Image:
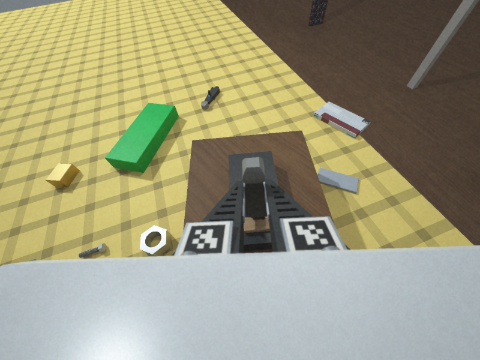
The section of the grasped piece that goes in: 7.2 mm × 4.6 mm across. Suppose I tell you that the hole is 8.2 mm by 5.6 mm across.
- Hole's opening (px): [259, 215]
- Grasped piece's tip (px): [256, 215]
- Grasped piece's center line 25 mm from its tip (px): [255, 198]
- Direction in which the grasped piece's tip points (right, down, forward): [0.09, 0.55, 0.83]
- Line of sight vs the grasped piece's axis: 23°
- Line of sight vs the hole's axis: 24°
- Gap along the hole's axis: 0.2 mm
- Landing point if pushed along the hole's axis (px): [256, 215]

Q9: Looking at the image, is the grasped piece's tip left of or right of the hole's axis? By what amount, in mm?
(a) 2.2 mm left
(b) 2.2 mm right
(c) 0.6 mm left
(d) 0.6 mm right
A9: a

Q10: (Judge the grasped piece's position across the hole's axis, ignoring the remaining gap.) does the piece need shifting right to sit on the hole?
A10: yes

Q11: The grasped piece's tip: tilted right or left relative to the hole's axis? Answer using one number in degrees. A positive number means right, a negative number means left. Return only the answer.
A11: 2

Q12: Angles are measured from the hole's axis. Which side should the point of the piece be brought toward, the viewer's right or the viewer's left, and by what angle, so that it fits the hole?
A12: The viewer's left, 2°
